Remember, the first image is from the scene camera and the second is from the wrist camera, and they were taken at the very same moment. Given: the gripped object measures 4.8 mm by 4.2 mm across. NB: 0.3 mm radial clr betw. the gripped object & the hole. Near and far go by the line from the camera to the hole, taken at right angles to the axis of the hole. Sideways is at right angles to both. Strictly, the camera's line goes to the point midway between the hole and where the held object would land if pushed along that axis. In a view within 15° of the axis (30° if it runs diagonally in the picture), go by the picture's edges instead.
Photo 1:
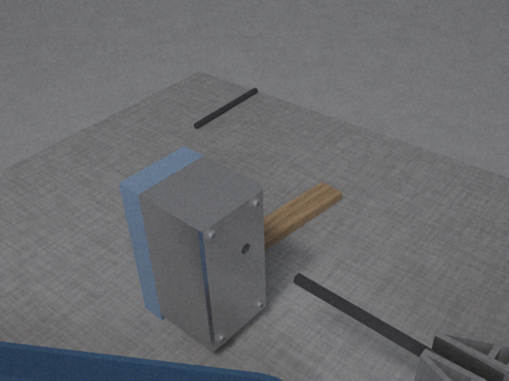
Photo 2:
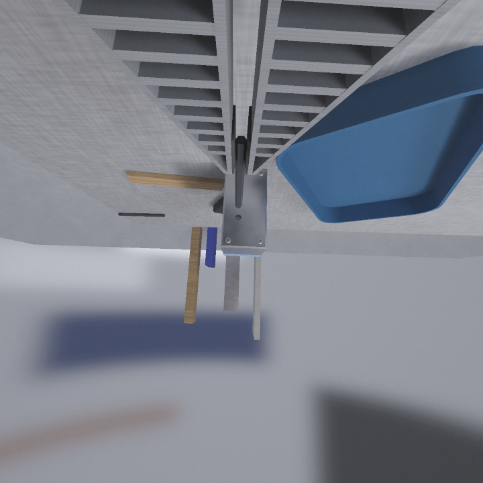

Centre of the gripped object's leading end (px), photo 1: [296, 278]
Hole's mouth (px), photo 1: [246, 248]
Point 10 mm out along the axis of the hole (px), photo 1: [264, 259]
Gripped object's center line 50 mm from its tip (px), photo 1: [414, 346]
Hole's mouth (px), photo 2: [238, 217]
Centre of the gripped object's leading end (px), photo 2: [238, 205]
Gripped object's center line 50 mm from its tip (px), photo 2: [240, 167]
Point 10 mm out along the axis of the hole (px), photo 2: [238, 213]
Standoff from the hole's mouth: 26.0 mm
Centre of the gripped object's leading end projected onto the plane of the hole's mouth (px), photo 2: [238, 217]
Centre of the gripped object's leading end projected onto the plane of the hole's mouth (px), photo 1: [246, 248]

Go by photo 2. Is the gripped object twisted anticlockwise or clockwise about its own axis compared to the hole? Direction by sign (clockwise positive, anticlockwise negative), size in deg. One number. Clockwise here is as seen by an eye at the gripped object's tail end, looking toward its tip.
0.0

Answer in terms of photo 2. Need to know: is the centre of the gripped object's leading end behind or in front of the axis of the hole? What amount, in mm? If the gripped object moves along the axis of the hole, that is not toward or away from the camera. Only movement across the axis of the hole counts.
Behind, 0.2 mm
